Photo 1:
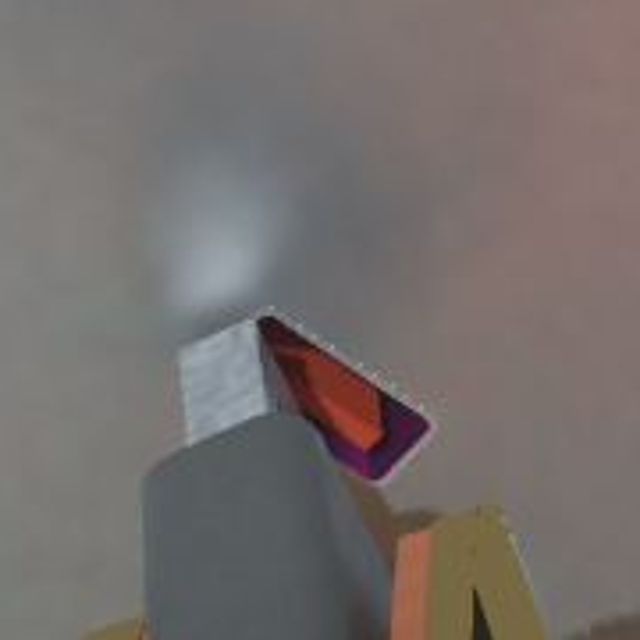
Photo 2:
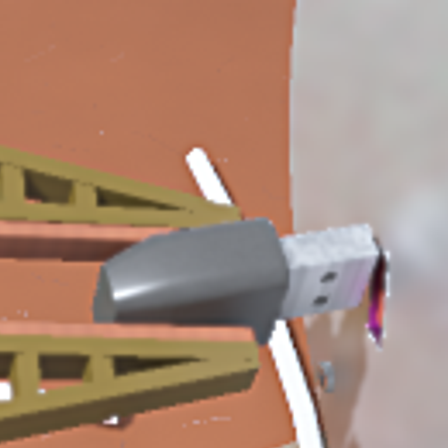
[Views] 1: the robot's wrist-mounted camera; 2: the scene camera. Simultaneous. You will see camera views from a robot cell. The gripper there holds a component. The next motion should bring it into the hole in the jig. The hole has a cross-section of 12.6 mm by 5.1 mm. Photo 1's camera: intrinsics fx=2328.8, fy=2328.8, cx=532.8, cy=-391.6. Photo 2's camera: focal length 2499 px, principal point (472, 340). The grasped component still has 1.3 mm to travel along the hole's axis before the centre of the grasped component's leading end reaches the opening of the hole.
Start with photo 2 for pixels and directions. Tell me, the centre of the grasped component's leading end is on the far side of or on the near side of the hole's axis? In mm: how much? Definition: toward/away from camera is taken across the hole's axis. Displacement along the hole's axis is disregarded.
0.3 mm to the far side
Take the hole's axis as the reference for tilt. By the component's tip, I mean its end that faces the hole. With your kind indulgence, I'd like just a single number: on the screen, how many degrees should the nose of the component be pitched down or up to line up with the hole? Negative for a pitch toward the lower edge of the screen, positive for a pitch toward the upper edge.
-3°
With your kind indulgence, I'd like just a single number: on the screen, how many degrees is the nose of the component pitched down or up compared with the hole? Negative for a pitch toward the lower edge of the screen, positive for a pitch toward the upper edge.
+3°
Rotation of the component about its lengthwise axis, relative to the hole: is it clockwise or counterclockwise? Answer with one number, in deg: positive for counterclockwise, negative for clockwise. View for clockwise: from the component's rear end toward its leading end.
-27
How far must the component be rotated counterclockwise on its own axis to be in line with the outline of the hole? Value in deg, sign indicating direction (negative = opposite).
27
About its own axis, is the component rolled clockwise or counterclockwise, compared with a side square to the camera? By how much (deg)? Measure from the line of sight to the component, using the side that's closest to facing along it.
30° counterclockwise
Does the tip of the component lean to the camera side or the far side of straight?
It leans to the far side, by 2°.
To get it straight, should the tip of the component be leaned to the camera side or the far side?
Lean it 2° to the camera side.
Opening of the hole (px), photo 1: (322, 399)
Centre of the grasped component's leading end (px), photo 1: (257, 414)
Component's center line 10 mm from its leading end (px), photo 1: (273, 530)
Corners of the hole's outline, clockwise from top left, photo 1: (266, 311), (434, 424), (376, 484), (206, 373)
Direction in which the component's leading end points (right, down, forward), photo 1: [-0.20, -0.28, 0.94]
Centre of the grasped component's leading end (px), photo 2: (363, 265)
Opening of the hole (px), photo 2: (378, 294)
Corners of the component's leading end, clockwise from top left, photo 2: (368, 222), (380, 253), (359, 307), (348, 276)
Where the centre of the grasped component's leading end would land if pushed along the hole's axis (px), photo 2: (374, 264)
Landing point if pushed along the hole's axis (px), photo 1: (257, 399)
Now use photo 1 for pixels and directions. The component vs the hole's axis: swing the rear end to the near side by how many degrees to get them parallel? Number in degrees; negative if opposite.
-2
